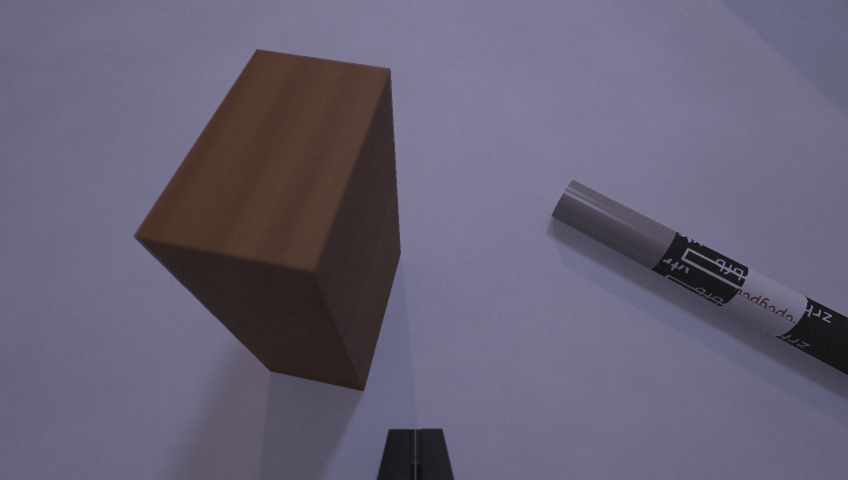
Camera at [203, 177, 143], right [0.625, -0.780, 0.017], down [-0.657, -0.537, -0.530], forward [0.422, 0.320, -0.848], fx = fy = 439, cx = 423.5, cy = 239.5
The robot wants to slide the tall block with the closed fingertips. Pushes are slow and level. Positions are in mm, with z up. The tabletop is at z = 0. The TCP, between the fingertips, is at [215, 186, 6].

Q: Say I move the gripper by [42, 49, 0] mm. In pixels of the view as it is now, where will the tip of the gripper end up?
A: [384, 256]

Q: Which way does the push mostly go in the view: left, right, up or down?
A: up

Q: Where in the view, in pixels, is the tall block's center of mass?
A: [319, 248]

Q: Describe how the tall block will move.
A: It slides, and turns counterclockwise by about 20° (seen from above).
